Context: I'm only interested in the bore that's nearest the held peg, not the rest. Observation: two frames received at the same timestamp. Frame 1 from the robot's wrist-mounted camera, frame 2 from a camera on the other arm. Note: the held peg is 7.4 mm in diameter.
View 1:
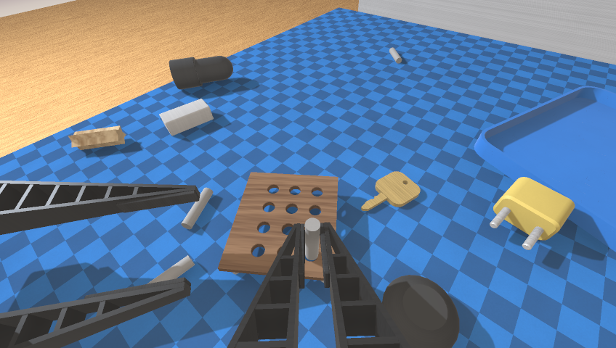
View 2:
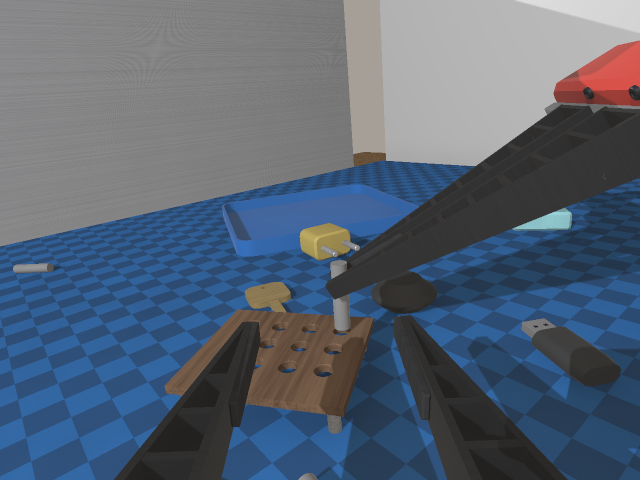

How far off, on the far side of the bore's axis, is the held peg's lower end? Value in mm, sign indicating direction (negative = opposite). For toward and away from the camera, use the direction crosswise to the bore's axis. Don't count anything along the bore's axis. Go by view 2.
0.5
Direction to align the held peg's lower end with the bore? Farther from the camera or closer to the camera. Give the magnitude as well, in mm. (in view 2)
0.5 mm closer
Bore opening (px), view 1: (310, 254)
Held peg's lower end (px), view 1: (311, 254)
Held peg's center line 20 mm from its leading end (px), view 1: (312, 236)
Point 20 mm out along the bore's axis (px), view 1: (309, 236)
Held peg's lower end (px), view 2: (342, 326)
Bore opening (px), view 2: (341, 330)
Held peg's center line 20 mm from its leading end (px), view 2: (340, 286)
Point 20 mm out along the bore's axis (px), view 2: (338, 291)
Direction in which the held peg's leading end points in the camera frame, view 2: [0.07, 0.96, 0.28]
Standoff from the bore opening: 1.6 mm
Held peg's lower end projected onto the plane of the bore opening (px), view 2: (343, 329)
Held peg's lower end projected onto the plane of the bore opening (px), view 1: (311, 255)
